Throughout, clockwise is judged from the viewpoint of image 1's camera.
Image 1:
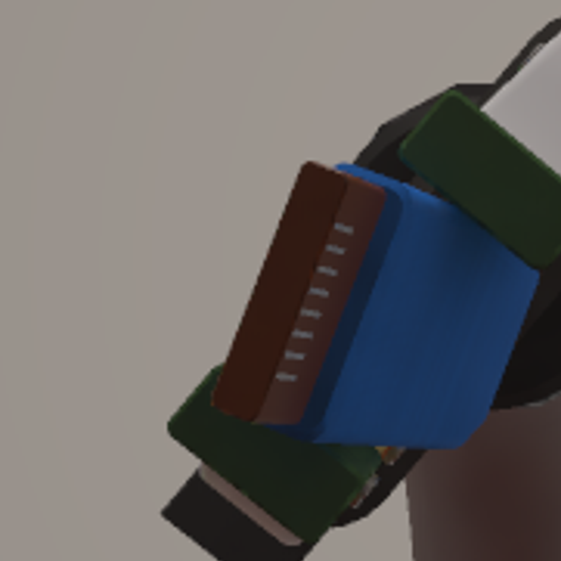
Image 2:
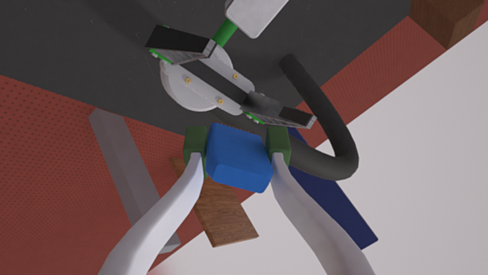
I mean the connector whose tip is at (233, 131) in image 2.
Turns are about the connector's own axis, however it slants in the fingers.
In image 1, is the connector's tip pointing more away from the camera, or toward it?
Toward

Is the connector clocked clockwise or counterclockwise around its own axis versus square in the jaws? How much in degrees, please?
18.9° counterclockwise
